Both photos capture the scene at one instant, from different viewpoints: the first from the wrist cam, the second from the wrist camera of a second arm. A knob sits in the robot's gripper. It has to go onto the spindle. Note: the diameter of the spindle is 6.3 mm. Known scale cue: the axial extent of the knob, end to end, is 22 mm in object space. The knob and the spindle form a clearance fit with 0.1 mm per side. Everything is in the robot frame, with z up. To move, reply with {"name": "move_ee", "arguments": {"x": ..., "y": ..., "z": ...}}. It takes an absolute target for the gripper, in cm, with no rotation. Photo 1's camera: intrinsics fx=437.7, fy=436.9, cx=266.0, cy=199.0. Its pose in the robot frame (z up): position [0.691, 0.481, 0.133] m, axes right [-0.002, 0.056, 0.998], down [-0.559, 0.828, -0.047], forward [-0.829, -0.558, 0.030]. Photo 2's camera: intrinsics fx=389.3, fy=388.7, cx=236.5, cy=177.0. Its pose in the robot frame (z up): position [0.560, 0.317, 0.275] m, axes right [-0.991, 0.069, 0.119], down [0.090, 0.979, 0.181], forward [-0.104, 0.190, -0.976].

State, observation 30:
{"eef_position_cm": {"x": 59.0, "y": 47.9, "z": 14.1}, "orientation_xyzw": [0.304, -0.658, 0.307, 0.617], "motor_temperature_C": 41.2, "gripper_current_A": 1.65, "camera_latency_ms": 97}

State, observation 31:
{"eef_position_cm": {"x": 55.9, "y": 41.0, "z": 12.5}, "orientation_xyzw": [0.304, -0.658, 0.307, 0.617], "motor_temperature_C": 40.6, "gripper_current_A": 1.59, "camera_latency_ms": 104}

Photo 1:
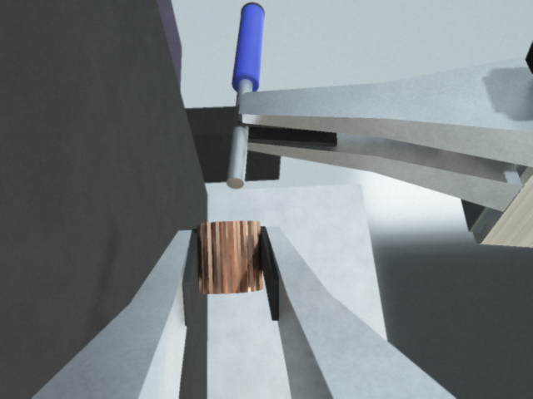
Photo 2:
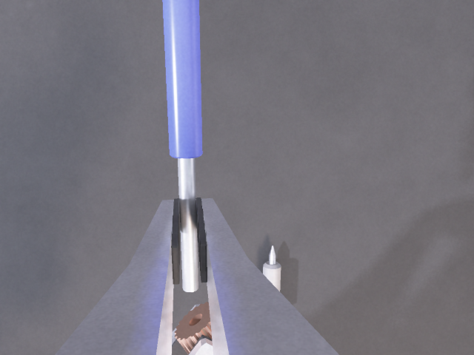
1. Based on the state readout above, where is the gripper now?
{"x": 55.9, "y": 41.0, "z": 12.5}
